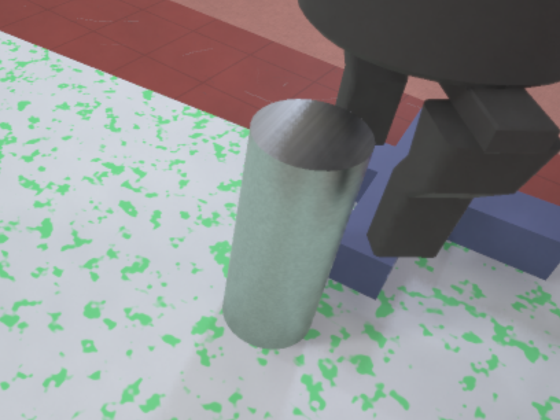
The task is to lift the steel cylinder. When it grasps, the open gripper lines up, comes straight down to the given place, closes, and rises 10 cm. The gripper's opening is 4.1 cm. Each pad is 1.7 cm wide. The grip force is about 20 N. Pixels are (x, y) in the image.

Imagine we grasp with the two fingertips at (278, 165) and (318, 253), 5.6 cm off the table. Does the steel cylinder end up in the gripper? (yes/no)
yes
